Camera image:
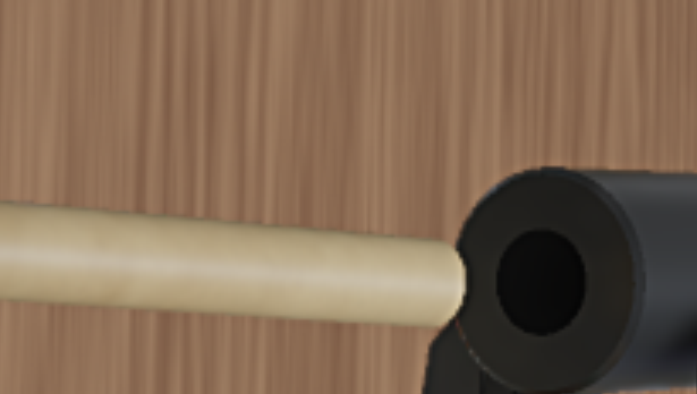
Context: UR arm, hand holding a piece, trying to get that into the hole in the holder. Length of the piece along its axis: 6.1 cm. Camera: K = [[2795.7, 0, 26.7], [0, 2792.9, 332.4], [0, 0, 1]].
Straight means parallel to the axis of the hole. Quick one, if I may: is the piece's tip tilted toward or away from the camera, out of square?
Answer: Toward
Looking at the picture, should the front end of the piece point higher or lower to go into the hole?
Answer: higher
